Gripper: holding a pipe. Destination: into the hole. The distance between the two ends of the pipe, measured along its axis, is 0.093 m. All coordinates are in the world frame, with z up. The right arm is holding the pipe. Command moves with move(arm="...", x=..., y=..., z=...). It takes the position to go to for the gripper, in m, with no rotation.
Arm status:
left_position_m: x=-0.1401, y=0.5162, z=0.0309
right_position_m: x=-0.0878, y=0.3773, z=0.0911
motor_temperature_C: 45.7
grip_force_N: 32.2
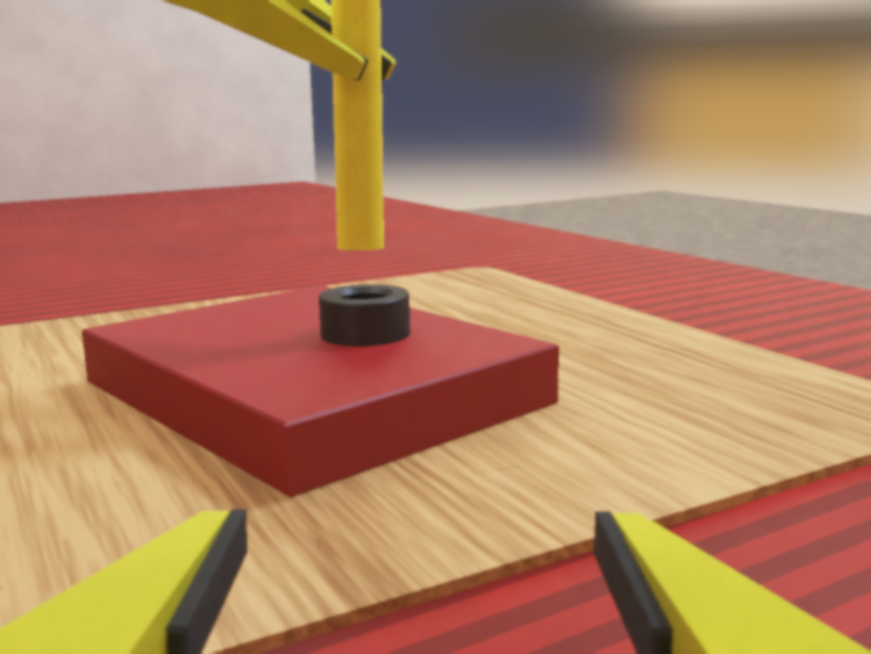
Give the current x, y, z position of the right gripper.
x=-0.0878, y=0.3773, z=0.0911
